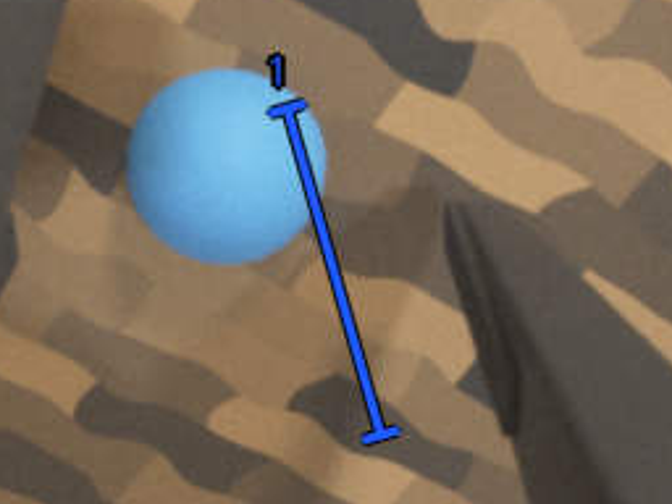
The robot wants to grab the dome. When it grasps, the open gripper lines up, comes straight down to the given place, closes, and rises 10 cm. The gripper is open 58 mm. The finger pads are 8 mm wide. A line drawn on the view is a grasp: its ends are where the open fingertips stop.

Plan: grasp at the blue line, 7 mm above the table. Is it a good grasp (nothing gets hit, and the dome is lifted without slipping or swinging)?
No
